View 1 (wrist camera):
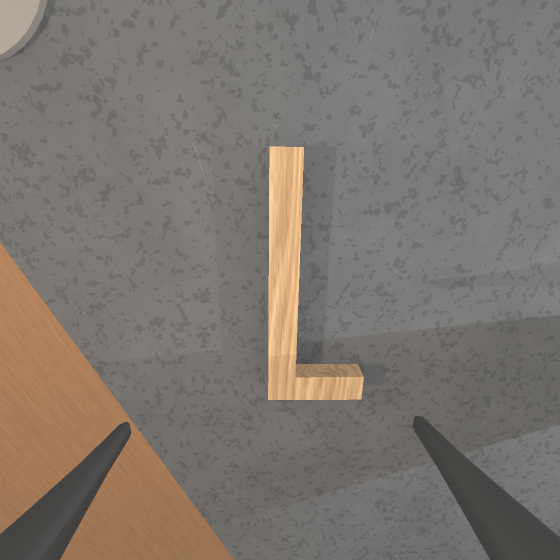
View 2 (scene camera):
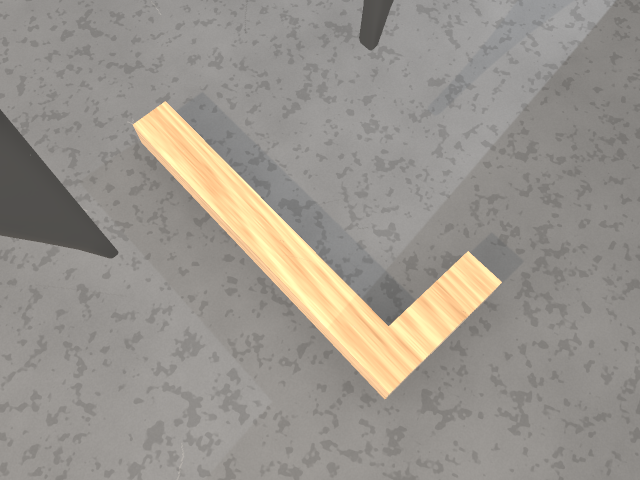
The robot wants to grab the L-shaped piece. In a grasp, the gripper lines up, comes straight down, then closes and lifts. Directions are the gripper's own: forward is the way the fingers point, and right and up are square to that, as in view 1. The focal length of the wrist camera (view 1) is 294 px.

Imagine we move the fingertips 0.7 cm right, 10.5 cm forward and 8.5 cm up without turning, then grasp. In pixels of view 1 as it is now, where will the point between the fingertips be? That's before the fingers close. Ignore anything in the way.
(283, 160)

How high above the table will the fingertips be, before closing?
0.5 cm

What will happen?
It's held firmly, and lifts cleanly.

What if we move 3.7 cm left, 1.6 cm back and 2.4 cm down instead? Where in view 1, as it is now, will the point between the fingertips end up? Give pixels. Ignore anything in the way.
(140, 540)

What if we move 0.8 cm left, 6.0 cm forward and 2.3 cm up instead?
(255, 290)

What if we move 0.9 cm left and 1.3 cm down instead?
(245, 458)

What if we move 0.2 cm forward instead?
(273, 419)
